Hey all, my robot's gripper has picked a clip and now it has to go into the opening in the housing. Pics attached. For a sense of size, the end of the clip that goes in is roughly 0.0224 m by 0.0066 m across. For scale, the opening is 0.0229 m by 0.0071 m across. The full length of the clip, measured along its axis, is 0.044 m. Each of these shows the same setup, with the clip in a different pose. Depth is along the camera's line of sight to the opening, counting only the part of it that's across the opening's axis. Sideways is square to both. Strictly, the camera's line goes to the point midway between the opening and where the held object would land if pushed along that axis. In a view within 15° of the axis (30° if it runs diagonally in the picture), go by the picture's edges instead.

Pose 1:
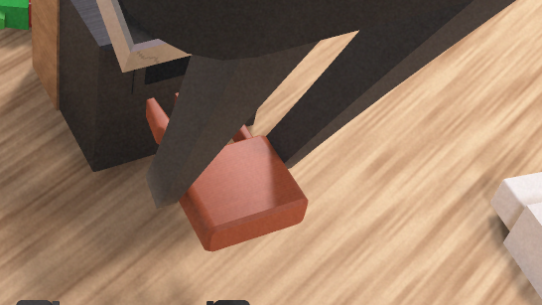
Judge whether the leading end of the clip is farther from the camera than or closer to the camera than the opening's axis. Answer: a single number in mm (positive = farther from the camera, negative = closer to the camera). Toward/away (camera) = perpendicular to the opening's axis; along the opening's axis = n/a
-4
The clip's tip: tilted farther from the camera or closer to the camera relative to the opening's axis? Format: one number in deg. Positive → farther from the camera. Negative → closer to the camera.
1
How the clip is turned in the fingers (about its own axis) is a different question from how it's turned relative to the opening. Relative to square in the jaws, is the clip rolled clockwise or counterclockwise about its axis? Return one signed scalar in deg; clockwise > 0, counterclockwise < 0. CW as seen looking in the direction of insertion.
0
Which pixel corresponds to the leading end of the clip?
(181, 99)

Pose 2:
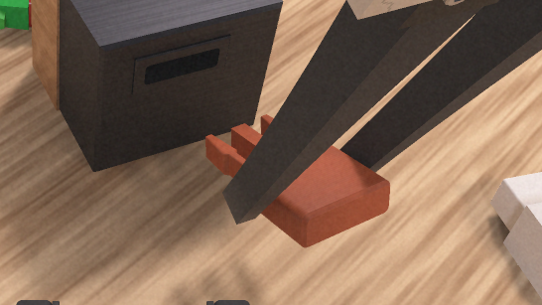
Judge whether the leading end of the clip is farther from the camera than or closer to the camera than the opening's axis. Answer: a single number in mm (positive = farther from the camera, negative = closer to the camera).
11
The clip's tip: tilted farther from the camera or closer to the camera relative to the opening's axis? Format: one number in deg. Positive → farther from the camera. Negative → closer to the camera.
14
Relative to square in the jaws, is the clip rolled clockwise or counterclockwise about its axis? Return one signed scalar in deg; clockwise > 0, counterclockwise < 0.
-1
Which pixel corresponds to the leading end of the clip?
(237, 135)

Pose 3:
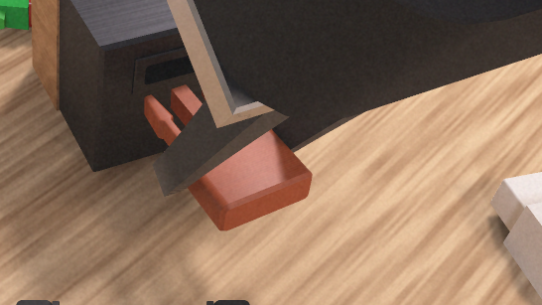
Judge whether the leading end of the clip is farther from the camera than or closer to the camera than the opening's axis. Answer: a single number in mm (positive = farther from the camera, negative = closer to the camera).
2
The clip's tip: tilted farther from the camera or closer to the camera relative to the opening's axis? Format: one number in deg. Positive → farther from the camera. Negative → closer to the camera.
2
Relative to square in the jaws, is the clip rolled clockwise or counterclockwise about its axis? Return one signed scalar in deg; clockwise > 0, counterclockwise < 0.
0
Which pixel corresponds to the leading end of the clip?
(177, 95)

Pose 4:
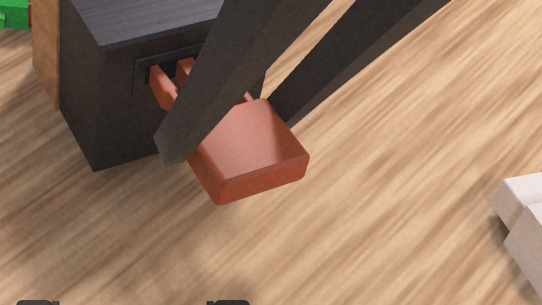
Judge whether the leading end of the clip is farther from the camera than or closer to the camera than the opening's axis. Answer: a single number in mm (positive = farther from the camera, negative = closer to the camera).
0
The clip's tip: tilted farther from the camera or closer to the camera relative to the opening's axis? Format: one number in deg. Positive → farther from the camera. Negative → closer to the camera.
0
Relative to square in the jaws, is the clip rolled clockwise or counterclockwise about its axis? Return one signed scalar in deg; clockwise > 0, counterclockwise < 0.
0
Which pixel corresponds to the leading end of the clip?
(182, 66)

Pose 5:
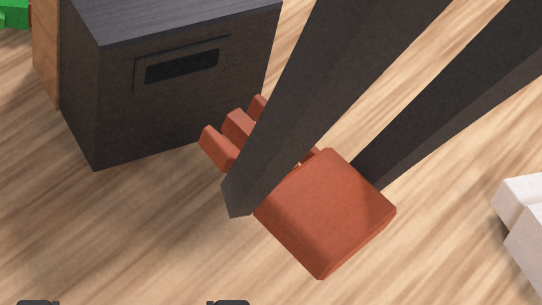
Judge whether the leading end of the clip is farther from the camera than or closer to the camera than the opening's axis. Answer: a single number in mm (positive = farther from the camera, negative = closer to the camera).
-6
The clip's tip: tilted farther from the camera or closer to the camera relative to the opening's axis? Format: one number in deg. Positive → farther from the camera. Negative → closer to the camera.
-17
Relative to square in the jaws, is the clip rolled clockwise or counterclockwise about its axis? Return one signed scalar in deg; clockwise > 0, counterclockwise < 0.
3
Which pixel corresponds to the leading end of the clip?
(228, 118)

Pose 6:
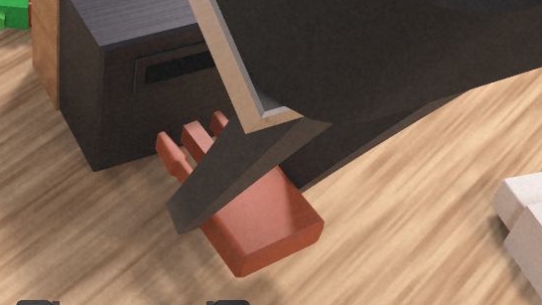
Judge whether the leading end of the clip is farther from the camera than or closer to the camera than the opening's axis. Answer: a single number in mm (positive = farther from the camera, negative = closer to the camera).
9
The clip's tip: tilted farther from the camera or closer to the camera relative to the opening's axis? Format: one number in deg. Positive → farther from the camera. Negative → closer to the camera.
-4
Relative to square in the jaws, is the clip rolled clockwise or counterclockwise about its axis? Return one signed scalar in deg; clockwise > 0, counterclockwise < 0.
0
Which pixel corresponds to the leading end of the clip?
(187, 129)

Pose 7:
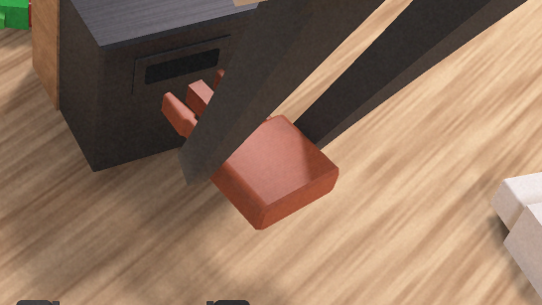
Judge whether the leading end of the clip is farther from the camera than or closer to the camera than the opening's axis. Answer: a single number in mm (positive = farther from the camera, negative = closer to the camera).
3
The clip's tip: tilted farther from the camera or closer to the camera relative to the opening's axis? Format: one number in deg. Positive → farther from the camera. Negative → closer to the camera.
-6
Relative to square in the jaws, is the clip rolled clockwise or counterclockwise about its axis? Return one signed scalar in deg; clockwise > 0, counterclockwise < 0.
0
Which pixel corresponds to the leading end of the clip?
(192, 89)

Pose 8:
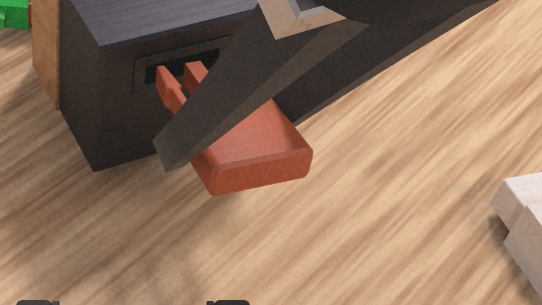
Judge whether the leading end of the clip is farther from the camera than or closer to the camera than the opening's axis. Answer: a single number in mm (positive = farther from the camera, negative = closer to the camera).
-2
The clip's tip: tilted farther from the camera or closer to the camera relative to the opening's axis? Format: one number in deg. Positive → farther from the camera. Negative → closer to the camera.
10
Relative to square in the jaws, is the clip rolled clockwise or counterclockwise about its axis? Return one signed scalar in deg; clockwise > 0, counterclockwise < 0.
3
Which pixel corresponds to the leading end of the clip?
(190, 71)
